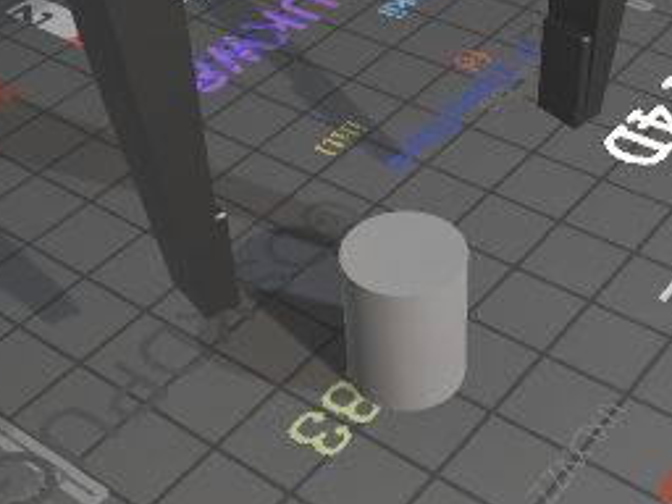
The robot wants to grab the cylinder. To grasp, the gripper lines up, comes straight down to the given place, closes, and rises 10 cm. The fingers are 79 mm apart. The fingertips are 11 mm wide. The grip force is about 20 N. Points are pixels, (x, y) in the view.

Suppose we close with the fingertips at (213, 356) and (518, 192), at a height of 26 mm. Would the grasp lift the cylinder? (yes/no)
yes
